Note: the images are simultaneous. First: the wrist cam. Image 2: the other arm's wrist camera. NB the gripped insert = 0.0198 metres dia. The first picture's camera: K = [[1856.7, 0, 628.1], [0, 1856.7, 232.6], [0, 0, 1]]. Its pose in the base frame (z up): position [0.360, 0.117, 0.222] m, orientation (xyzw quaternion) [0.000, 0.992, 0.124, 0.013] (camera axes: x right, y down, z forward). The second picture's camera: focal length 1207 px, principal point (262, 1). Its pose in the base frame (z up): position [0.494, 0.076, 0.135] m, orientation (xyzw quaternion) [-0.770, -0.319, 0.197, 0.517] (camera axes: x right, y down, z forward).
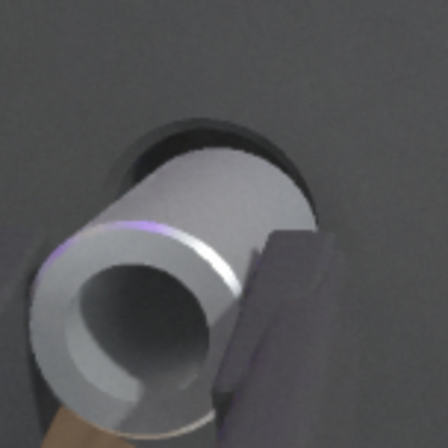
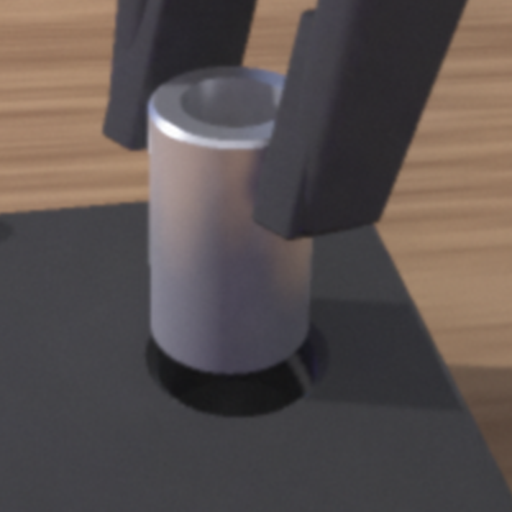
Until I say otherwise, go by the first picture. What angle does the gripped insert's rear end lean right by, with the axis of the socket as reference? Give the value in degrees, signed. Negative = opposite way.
0
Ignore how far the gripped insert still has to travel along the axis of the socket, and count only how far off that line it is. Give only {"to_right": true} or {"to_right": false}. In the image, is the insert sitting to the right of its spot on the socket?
{"to_right": true}
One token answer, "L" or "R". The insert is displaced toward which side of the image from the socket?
R
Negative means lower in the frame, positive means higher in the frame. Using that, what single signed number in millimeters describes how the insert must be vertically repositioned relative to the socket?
+0.8 mm
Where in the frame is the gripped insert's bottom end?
(222, 243)
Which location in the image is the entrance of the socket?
(207, 227)
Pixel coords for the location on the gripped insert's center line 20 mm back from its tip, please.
(171, 297)
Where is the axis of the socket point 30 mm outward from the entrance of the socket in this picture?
(124, 310)
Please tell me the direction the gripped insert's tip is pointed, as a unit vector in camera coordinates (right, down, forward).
[0.03, -0.25, 0.97]
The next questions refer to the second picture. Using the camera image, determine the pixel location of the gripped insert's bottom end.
(229, 320)
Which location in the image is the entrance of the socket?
(237, 352)
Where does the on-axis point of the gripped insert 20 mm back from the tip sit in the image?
(232, 183)
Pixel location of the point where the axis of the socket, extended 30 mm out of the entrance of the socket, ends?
(242, 142)
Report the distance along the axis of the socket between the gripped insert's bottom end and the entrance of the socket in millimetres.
3.2 mm
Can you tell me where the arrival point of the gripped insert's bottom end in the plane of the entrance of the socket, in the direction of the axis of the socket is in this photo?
(229, 341)
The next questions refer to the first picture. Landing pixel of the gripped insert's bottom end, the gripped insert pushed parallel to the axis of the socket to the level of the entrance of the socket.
(230, 235)
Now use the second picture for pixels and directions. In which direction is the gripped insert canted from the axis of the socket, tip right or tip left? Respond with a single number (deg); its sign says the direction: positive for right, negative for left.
0
